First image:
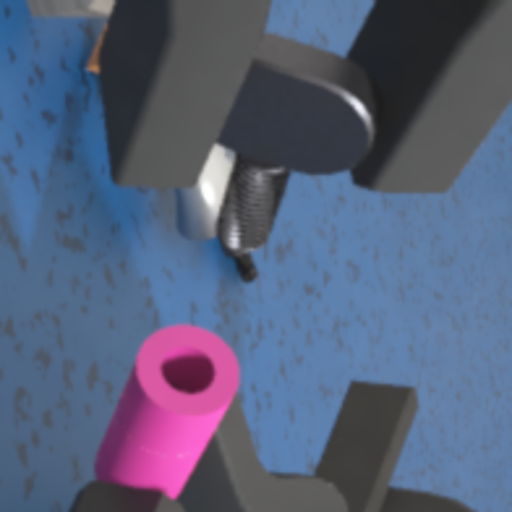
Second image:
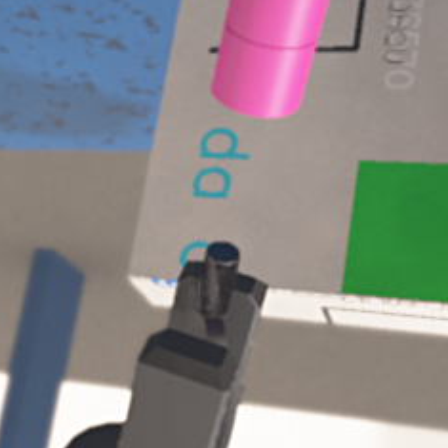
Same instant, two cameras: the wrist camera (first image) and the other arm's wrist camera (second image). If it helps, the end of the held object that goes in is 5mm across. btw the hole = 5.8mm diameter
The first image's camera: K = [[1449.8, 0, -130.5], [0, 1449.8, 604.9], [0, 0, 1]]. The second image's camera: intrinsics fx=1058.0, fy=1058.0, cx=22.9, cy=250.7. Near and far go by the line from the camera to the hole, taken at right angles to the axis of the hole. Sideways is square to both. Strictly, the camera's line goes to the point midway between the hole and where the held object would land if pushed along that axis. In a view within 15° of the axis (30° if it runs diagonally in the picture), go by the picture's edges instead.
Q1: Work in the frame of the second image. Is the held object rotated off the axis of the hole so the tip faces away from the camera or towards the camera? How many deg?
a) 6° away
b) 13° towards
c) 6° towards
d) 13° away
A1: c
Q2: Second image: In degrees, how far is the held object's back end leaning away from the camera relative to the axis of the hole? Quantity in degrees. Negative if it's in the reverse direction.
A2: 6
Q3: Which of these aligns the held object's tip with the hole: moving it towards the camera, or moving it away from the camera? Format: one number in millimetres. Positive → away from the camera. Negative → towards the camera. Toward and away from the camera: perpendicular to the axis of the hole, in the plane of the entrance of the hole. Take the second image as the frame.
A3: -1.6
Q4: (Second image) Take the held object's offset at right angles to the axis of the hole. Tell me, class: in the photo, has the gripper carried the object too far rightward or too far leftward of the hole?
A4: It has carried it too far rightward.
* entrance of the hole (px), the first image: [188, 370]
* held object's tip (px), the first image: [242, 230]
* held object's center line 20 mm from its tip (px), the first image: [290, 76]
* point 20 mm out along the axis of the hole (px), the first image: [241, 261]
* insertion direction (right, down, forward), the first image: [-0.05, 0.36, 0.93]
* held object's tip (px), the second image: [223, 251]
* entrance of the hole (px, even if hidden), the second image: [255, 94]
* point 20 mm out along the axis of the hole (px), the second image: [223, 223]
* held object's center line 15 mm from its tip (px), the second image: [207, 324]
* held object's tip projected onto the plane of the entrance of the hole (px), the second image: [264, 90]
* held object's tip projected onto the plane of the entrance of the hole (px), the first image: [173, 376]
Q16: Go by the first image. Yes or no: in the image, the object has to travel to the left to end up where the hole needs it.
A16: No
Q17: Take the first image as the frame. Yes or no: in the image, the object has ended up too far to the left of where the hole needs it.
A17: Yes
